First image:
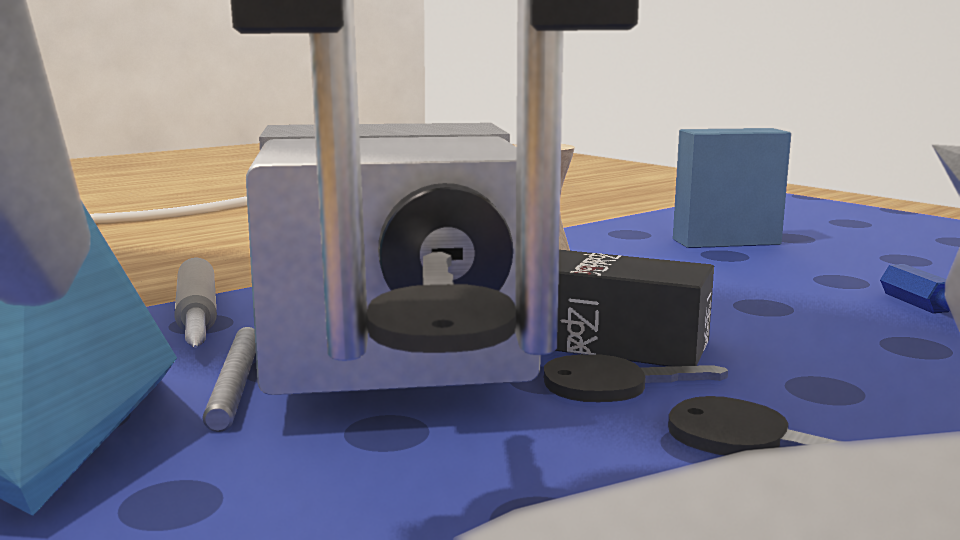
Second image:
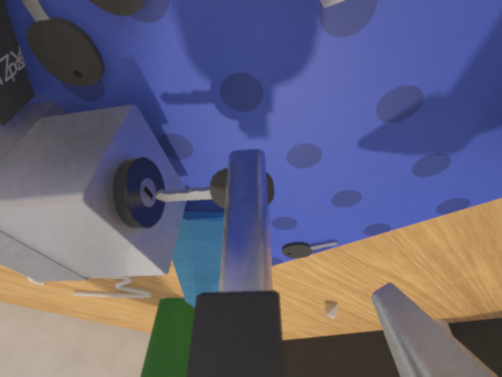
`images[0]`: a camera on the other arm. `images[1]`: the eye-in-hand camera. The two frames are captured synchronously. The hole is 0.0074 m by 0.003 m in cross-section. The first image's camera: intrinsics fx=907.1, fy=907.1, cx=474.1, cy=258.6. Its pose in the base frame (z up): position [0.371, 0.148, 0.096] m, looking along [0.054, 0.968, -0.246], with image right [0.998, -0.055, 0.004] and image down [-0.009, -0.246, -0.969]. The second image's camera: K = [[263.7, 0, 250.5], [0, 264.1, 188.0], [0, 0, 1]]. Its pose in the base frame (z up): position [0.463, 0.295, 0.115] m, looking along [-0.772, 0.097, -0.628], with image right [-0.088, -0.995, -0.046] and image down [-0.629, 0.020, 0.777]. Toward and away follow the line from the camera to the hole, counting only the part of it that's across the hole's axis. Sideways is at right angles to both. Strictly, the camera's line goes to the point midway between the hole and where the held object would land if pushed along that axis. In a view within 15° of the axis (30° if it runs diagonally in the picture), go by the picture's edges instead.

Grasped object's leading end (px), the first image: (437, 257)
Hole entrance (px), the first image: (447, 254)
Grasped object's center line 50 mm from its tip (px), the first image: (443, 339)
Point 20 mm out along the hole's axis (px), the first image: (458, 277)
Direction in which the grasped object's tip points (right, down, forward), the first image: [-0.06, -0.29, 0.96]
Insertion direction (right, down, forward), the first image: [-0.15, -0.24, 0.96]
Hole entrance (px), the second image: (148, 192)
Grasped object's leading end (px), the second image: (156, 195)
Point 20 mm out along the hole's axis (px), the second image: (191, 188)
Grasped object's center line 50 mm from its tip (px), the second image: (269, 189)
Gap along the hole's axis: 2.7 mm
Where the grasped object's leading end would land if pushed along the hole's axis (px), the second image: (151, 196)
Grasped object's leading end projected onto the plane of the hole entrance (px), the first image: (436, 254)
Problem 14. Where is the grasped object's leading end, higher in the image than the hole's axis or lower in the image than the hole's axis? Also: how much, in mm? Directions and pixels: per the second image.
Lower, 1.7 mm
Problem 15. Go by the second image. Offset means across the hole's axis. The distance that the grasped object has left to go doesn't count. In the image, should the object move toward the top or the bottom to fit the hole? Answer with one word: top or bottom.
top
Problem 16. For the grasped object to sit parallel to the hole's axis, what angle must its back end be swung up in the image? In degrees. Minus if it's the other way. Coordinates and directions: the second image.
+1.3
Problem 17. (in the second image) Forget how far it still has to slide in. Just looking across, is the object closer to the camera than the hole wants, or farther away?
farther away
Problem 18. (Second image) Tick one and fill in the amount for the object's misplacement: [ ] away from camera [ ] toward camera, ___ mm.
Away from camera, 1.9 mm
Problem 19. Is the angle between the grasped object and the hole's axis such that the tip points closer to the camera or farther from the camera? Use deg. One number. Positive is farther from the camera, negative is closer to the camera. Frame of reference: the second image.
-5.6
